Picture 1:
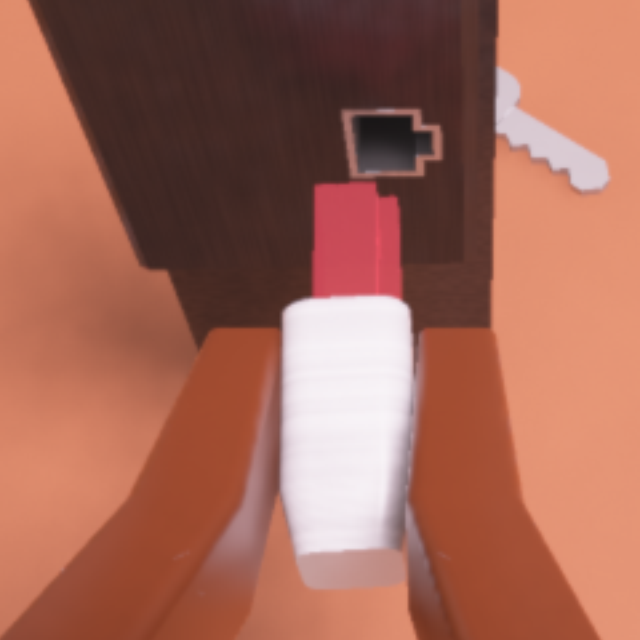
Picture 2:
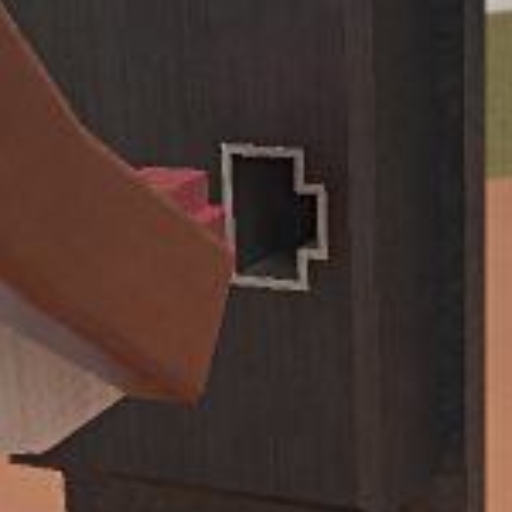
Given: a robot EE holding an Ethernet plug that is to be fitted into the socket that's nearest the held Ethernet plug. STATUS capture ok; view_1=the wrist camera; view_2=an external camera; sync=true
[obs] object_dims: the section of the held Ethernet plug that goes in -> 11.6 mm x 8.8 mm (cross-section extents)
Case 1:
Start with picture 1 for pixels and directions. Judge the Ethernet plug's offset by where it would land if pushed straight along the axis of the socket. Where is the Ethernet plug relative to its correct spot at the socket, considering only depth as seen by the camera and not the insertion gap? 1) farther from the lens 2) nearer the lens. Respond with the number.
2
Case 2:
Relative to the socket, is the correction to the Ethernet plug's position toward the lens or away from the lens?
Away from the lens
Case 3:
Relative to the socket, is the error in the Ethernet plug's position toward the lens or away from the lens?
Toward the lens
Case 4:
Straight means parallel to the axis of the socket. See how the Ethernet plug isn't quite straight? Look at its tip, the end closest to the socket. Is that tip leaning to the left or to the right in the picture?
Left
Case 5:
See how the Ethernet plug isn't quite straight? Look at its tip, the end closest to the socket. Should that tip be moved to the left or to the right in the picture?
Right
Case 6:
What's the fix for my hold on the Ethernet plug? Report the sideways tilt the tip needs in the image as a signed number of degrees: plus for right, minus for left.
2°
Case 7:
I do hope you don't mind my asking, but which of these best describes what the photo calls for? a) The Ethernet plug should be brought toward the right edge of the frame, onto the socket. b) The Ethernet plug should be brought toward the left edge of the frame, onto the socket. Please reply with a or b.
a
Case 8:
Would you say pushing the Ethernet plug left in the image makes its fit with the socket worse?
Yes
